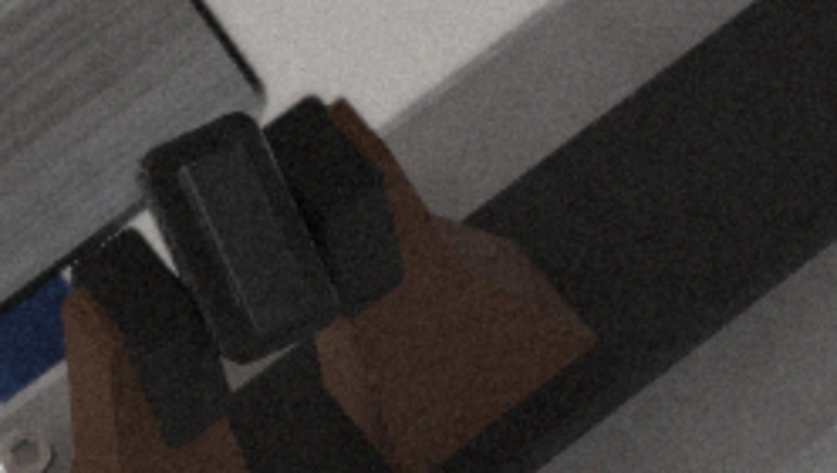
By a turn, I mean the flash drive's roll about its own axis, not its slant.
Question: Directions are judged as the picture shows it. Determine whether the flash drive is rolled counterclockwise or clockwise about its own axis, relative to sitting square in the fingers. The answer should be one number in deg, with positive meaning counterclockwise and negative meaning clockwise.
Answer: -12

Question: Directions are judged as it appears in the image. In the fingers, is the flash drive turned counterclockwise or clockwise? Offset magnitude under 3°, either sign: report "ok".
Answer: clockwise

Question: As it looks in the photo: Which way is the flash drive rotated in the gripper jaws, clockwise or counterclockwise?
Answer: clockwise
